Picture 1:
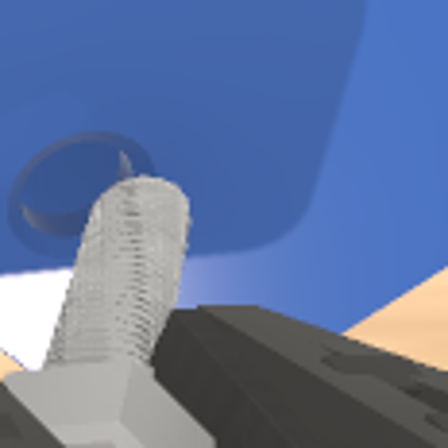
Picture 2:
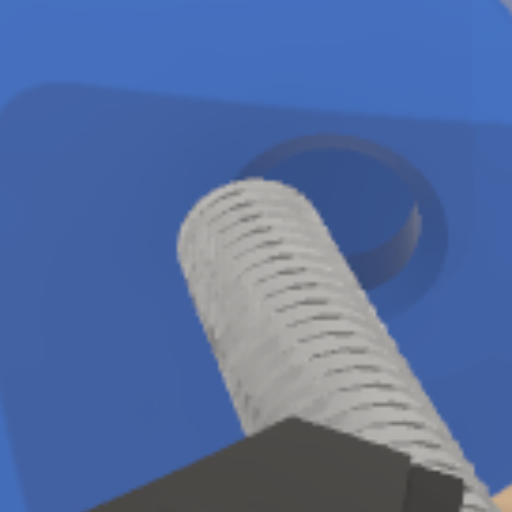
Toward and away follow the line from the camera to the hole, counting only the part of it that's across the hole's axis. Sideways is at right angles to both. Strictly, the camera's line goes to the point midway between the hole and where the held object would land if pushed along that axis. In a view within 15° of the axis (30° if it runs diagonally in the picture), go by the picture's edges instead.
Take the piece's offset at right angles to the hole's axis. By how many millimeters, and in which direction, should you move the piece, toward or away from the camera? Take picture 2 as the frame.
0.8 mm away from the camera
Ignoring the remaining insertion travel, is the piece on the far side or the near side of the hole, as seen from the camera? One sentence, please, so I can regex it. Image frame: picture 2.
It is on the near side.
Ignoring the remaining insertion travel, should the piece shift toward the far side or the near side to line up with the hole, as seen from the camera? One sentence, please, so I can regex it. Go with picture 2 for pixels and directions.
It should shift toward the far side.
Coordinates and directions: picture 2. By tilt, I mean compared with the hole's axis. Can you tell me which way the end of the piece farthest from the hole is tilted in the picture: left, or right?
Right
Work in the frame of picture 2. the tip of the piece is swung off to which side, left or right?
left
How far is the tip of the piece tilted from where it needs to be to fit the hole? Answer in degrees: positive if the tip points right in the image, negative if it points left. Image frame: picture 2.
-18°
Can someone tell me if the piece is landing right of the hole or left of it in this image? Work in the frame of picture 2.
It's landing left of it.
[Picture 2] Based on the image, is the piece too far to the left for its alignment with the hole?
Yes
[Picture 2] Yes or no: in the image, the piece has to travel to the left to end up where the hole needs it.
No
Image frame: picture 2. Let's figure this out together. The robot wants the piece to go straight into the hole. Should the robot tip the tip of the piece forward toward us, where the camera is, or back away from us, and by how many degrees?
Back away from us, 2 degrees.
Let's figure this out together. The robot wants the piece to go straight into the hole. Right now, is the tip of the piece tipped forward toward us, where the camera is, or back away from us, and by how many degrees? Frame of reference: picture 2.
Forward toward us, 2 degrees.
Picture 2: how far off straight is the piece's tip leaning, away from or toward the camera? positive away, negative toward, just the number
-2°
